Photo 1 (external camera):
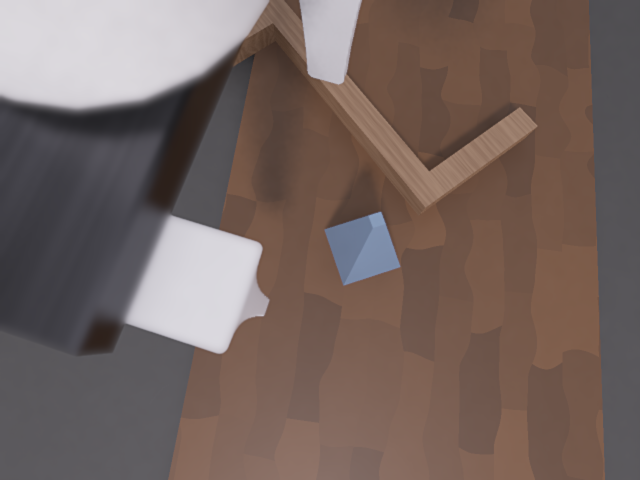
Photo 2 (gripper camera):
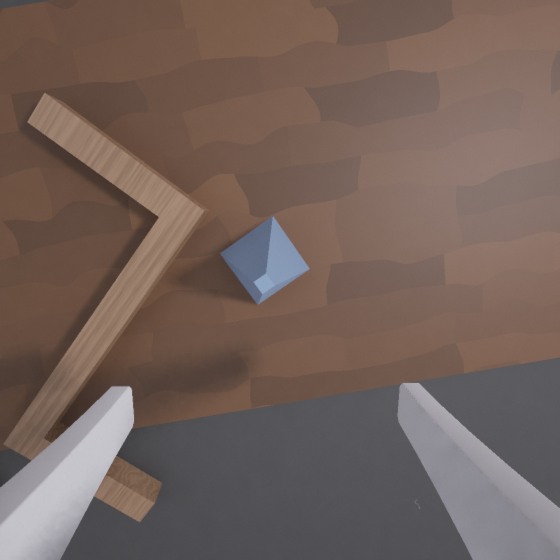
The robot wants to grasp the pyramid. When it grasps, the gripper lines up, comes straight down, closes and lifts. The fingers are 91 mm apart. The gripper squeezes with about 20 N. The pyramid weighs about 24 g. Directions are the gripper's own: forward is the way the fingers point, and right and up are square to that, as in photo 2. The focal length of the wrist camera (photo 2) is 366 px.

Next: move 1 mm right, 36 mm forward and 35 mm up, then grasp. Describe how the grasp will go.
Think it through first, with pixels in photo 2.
Open fingertips: (159, 280) and (376, 280)
Their height above the table: 41 mm
Way in: clear.
The fingers overlap it by 15 mm from their tips.
Width at the pads: 18 mm
Once gripped, the pads press on it about 20° from head-on.
Weight: about 24 g
Center of mass: (264, 266), 1 mm horizontally from the middle of where it's gripped
The pads can hold that.
Answer: It's held firmly, and lifts cleanly.

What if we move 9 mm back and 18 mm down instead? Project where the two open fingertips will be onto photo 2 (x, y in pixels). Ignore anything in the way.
(126, 469) and (404, 463)

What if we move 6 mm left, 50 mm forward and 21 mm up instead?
(155, 305) and (351, 305)
